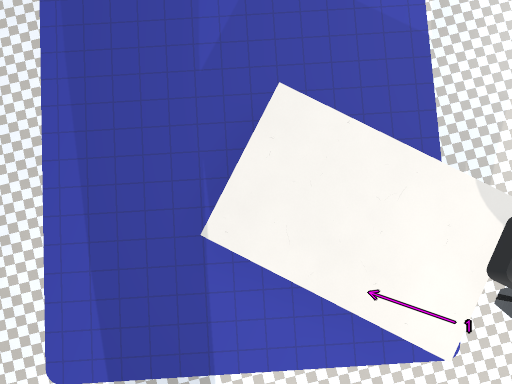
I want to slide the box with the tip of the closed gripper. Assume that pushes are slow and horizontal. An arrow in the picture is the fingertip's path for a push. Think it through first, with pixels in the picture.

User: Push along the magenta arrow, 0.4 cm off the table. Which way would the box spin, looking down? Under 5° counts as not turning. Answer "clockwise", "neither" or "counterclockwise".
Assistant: Center of mass: (348, 221)
Path: (454, 322) to (369, 292)
Looking along the push, its line passes 4.4 cm left of the center of mass.
Pushing on the left turns it clockwise.
Answer: clockwise
